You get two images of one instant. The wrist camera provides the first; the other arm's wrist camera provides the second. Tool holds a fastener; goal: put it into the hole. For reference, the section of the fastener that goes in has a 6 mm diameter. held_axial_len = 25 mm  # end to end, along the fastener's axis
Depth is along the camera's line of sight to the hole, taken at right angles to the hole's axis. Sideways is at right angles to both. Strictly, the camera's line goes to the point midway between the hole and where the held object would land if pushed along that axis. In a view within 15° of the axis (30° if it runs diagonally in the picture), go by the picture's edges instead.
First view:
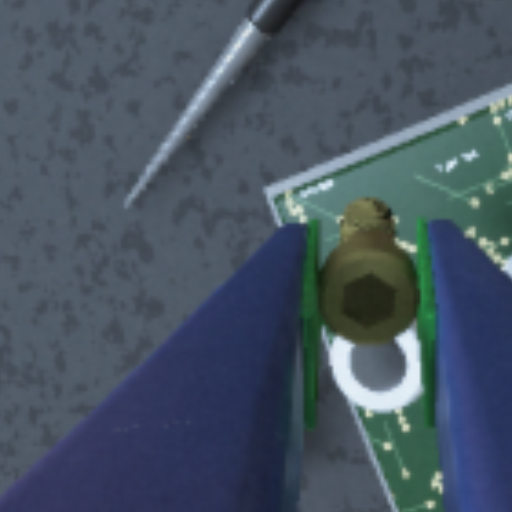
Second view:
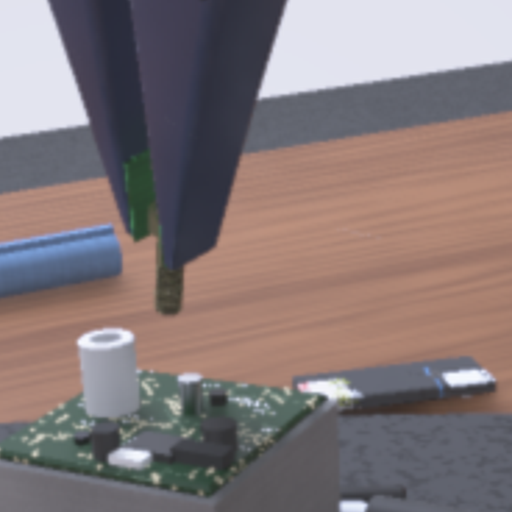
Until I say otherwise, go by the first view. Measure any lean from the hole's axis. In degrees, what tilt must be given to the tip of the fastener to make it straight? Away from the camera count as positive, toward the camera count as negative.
-14°

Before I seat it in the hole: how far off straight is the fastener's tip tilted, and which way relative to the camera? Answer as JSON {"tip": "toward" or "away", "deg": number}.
{"tip": "away", "deg": 14}

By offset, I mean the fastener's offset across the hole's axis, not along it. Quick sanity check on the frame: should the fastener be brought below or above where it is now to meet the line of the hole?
Below

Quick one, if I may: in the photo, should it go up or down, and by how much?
Down, 14.1 mm

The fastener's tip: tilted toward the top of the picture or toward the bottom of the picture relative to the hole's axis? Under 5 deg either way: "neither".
Up

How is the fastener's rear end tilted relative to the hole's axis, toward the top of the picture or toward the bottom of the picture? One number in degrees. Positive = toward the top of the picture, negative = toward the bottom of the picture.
-17
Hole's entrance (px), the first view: (377, 363)
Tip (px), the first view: (367, 222)
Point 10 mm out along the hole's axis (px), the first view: (344, 385)
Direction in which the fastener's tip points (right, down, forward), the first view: [0.02, -0.12, 0.99]
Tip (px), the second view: (168, 308)
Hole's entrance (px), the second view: (106, 338)
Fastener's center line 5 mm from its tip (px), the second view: (169, 289)
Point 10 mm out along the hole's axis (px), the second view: (101, 290)
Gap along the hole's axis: 2.3 mm
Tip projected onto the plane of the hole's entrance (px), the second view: (169, 318)
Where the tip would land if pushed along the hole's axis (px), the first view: (375, 219)
